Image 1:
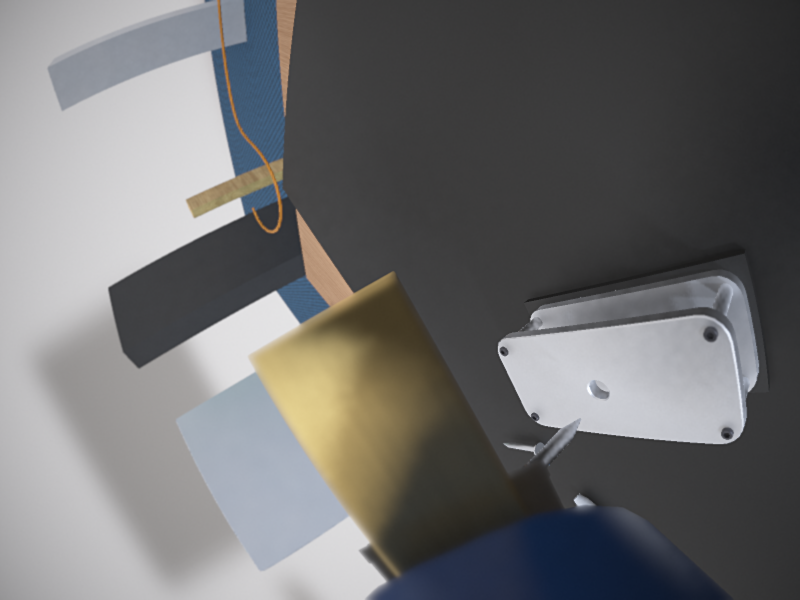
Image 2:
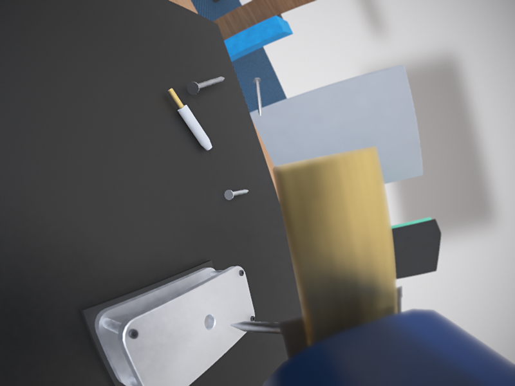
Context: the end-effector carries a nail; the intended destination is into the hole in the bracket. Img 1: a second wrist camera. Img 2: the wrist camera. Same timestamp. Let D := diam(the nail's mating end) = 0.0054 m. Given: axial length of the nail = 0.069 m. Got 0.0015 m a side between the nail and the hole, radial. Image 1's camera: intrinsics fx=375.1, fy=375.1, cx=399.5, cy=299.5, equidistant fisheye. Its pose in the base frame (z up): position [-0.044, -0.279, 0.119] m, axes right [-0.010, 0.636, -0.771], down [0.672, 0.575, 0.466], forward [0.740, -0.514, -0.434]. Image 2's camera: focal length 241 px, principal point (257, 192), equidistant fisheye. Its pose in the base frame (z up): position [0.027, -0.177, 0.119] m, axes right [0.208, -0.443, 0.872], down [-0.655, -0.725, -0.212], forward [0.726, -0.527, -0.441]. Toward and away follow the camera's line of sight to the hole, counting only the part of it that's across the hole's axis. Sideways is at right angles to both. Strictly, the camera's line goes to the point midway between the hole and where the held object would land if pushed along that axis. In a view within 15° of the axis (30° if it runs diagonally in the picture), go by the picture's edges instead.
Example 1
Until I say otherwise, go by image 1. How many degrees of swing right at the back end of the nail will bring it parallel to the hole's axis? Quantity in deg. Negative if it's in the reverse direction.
+2
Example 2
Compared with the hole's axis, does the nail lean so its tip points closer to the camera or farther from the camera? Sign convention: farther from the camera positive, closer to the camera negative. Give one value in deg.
0
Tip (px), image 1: (580, 419)
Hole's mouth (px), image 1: (598, 390)
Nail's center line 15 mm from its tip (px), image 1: (552, 449)
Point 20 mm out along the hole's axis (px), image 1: (567, 428)
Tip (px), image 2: (230, 324)
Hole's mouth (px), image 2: (210, 322)
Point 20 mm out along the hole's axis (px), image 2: (241, 325)
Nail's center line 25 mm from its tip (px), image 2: (277, 328)
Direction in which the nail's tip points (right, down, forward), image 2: [-0.89, 0.19, 0.42]
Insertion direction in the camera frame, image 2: [-0.87, 0.21, 0.44]
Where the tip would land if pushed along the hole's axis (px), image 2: (208, 322)
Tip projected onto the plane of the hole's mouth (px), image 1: (601, 391)
